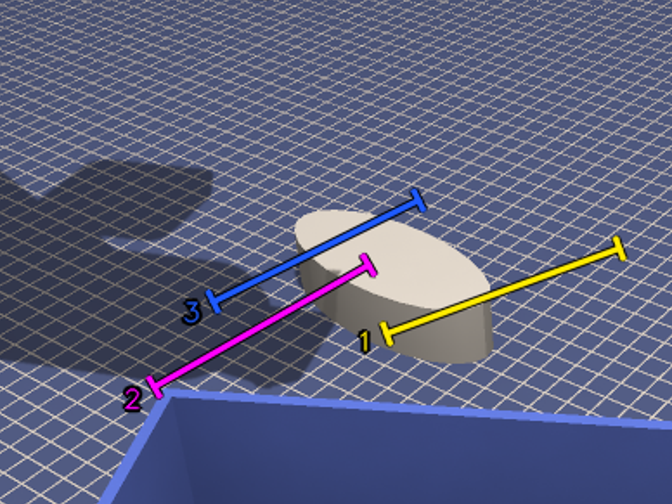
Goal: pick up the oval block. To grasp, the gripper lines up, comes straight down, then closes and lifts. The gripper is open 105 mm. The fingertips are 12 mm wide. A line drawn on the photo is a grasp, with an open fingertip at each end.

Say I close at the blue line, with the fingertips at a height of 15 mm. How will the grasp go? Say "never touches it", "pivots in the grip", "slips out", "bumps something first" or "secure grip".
secure grip
